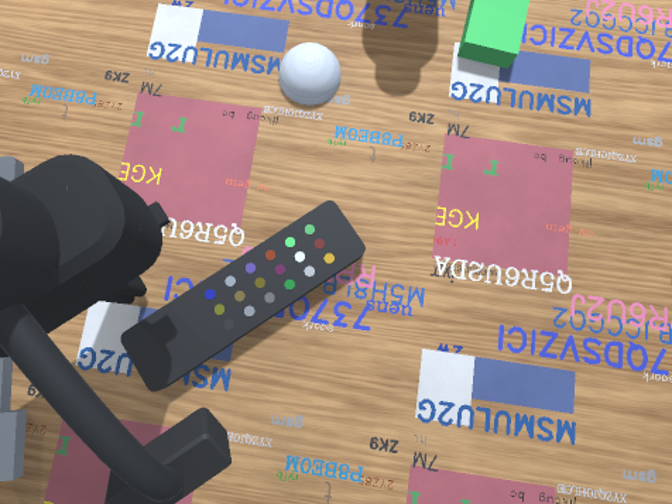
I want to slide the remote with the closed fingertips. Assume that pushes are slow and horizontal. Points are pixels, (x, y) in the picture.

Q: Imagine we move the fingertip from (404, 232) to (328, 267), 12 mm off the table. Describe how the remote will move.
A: It slides along with almost no turn.
